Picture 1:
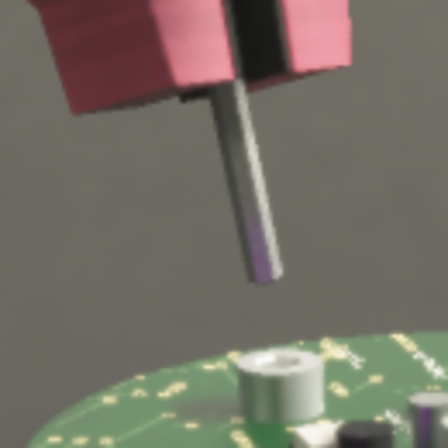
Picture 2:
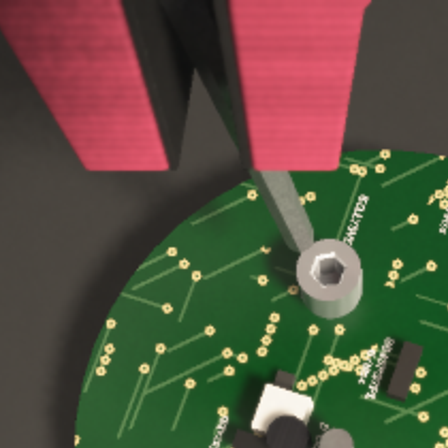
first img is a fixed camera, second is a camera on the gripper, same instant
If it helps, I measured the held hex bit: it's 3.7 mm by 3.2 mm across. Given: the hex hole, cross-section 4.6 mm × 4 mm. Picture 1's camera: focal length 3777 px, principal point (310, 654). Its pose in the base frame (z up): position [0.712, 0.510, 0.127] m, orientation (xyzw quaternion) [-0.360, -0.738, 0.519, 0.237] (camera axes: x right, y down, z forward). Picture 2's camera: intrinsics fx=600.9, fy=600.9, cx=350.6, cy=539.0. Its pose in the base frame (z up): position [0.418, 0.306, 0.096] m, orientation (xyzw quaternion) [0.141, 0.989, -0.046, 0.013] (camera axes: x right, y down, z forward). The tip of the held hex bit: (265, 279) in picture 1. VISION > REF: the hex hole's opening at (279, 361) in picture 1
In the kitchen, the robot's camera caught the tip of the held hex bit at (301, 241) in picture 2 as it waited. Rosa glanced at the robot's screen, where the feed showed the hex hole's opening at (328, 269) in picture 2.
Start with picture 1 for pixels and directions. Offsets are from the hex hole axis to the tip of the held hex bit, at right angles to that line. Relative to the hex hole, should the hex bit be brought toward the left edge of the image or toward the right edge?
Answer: It should be brought toward the right edge.

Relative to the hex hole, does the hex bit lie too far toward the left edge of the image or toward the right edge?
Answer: It lies too far toward the left edge.

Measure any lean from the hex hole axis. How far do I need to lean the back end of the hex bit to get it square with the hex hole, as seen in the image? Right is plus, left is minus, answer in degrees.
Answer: 10°

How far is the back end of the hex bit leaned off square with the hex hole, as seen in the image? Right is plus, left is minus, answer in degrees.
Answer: -10°

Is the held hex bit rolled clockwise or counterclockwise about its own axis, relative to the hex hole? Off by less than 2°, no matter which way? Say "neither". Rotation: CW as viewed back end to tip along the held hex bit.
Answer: counterclockwise

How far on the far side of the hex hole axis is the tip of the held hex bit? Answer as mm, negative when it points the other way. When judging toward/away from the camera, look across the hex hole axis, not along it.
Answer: -2.8

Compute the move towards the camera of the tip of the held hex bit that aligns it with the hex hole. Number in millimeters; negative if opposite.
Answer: -2.8

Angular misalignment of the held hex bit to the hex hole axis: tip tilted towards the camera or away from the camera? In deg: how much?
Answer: away, 3°
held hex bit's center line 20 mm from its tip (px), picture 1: (227, 98)
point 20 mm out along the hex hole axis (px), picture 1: (274, 179)
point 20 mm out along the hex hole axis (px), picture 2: (314, 171)
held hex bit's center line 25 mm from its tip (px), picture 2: (216, 61)
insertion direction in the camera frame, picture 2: [0.04, 0.09, 1.00]
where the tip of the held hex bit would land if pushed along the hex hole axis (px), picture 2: (310, 281)
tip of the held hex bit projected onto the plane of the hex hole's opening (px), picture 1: (268, 369)

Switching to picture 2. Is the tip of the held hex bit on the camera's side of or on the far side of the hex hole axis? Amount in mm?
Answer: camera's side, 1.2 mm

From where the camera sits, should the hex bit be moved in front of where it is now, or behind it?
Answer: behind

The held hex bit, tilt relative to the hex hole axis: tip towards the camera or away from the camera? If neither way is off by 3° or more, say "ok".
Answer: towards
